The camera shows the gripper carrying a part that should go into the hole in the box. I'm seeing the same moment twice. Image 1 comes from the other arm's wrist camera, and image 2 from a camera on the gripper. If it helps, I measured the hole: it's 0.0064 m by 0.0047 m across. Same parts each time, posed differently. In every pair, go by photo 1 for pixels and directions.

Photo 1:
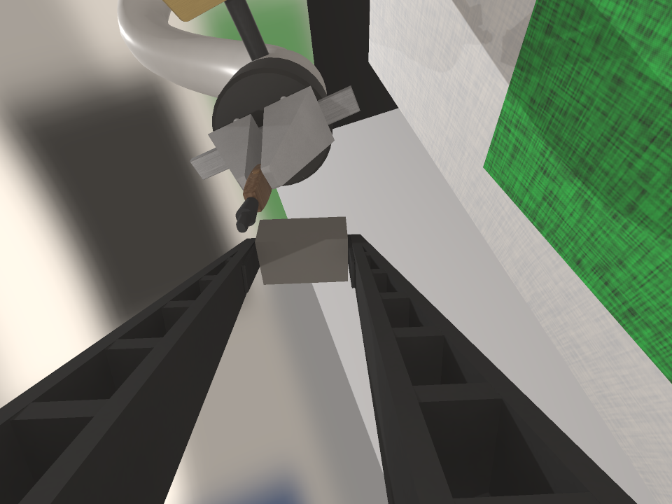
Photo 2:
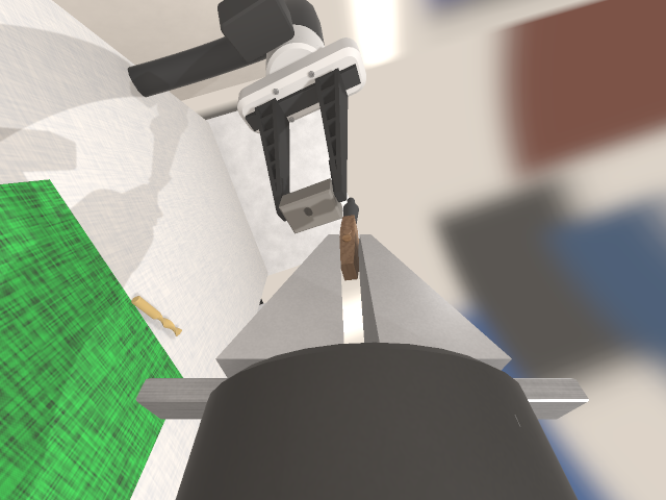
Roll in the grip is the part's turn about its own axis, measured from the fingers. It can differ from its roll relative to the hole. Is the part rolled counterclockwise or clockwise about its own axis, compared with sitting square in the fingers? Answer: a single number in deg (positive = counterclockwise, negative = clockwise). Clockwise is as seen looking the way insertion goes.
13
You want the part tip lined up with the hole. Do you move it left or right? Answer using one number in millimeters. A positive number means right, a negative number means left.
28
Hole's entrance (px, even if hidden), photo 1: [307, 234]
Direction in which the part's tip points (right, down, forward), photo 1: [-0.04, 0.61, -0.79]

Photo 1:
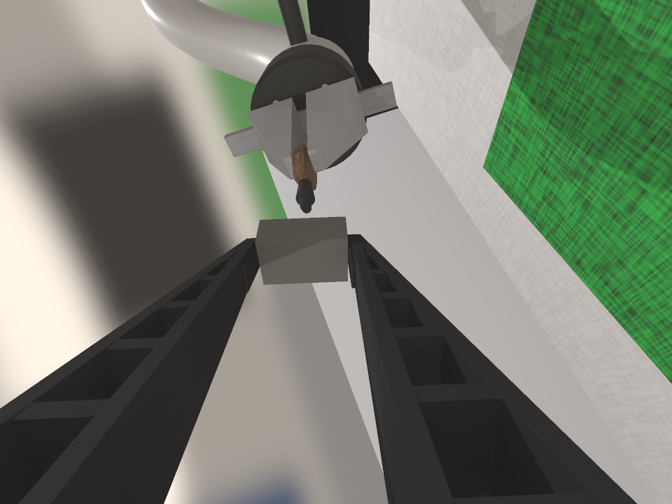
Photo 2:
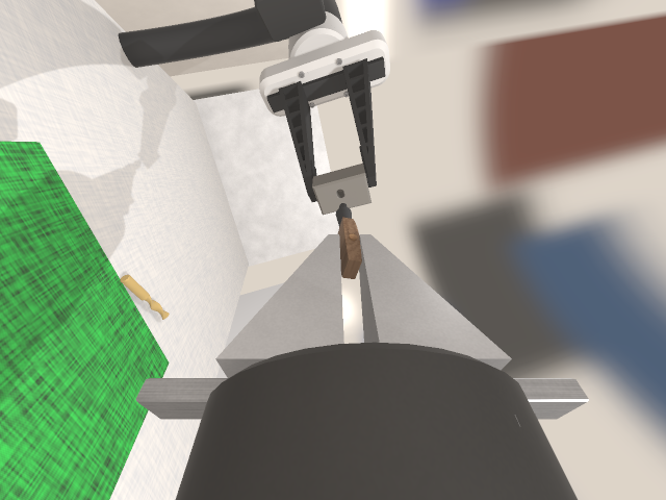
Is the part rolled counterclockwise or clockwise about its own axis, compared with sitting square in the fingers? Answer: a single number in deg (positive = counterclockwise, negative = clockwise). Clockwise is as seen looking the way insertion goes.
-13
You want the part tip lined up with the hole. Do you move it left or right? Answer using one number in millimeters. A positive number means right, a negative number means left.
1
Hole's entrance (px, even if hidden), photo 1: [307, 234]
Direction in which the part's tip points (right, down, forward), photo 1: [0.08, 0.66, -0.75]

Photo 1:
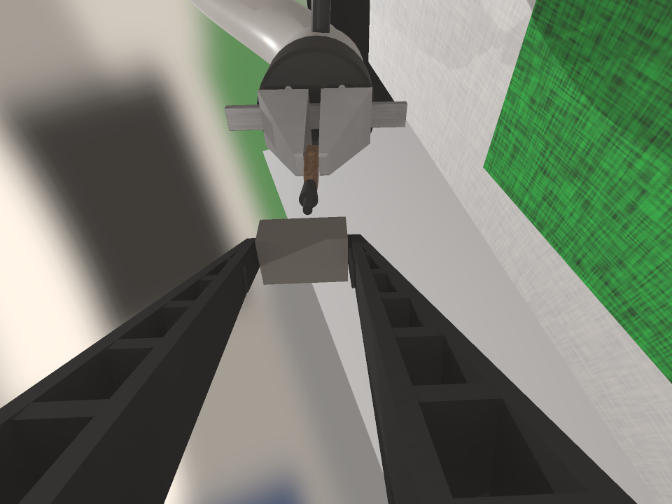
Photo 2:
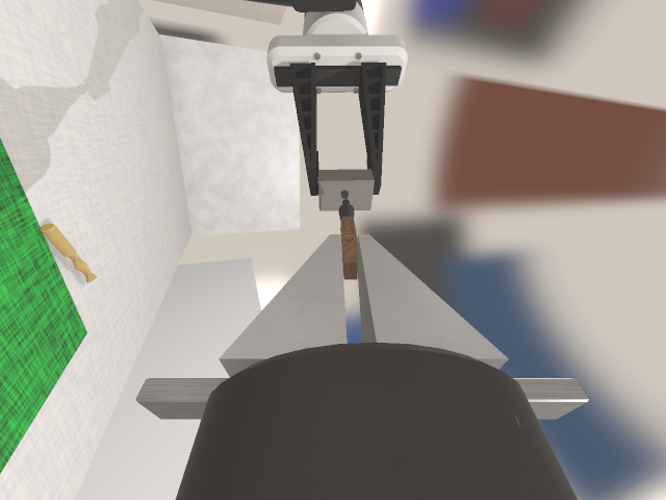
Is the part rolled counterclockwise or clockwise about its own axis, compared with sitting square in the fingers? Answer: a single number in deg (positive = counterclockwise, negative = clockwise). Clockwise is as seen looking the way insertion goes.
4
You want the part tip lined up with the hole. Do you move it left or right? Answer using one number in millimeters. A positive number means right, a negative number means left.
0
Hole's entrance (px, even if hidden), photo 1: [307, 234]
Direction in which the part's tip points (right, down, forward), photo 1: [0.00, 0.66, -0.75]

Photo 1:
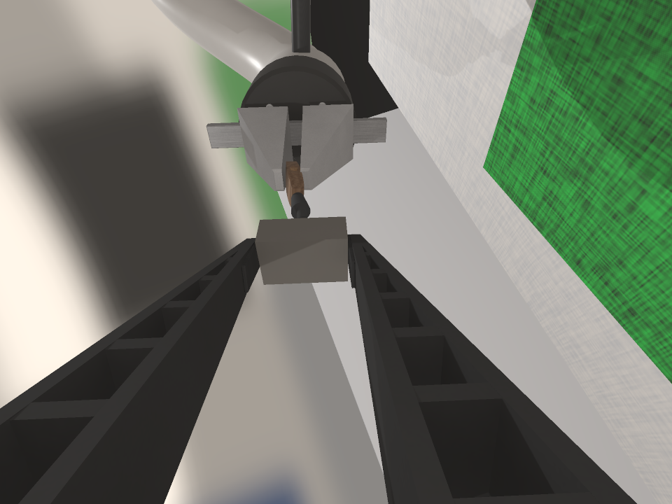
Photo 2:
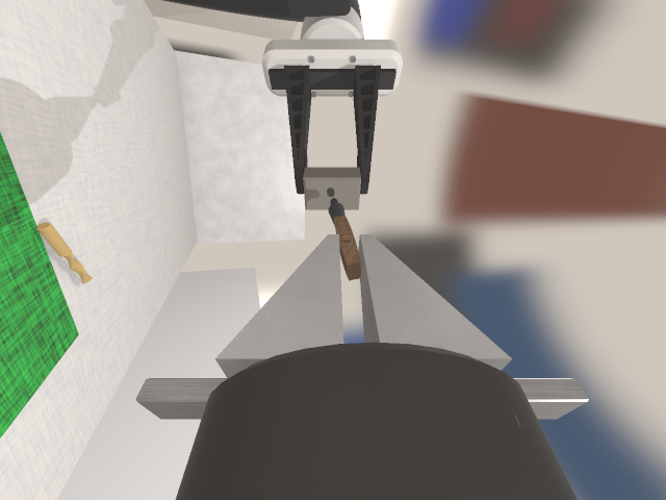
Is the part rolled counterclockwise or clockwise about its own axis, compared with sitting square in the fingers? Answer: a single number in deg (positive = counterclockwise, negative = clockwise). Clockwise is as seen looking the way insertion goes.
7
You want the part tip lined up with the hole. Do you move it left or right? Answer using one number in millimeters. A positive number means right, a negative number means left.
2
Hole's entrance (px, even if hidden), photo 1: [307, 234]
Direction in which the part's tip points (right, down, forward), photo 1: [0.19, 0.58, -0.79]

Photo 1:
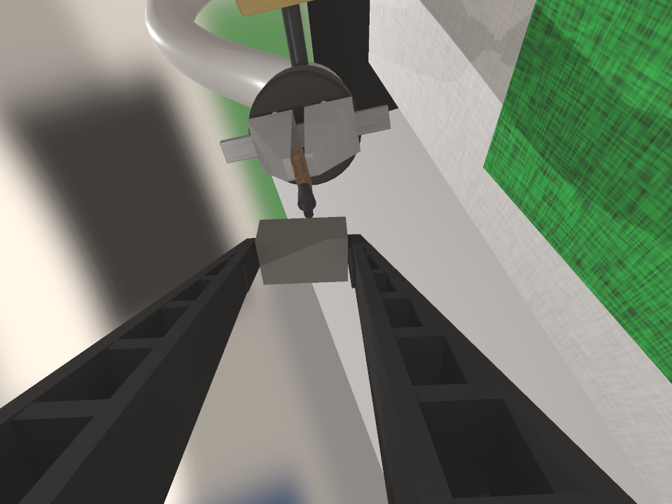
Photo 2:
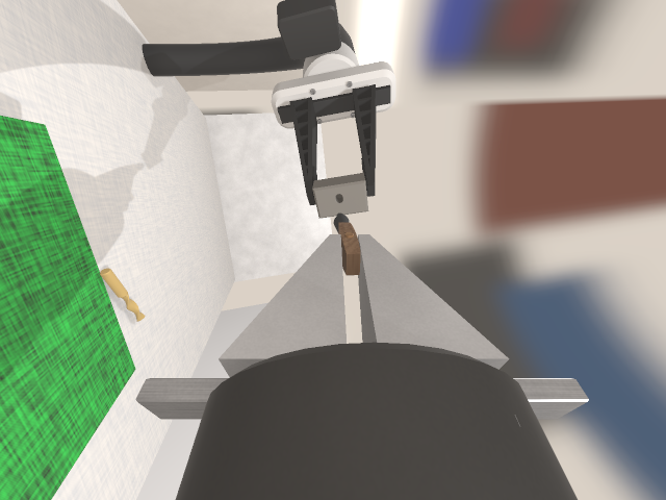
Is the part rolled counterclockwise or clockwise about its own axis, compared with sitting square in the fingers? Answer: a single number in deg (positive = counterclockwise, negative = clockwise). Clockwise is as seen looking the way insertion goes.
0
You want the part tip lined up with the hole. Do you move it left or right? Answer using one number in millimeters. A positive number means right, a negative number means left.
0
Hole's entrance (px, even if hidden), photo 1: [307, 234]
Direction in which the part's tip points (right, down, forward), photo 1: [0.15, 0.69, -0.70]

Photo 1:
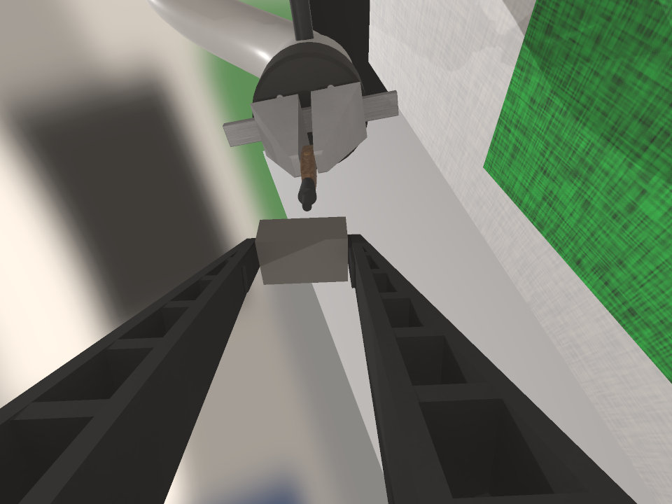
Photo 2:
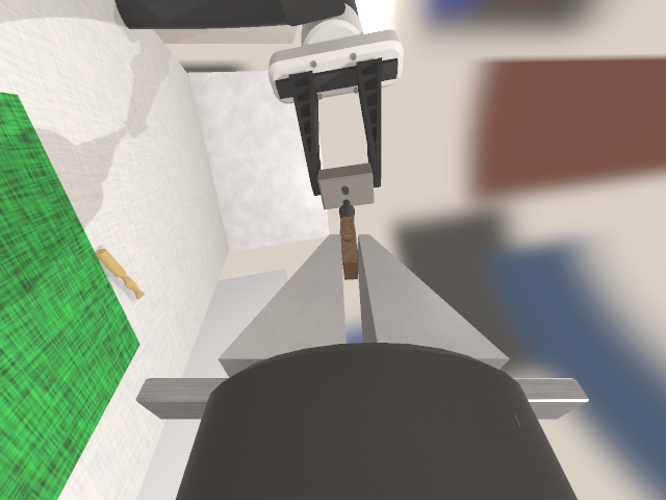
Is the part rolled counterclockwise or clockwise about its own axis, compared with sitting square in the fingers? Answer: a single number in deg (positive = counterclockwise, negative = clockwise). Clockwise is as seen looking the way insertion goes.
7
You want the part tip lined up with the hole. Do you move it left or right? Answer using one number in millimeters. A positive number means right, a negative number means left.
1
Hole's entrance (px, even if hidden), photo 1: [307, 234]
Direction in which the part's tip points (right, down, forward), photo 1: [0.03, 0.64, -0.77]
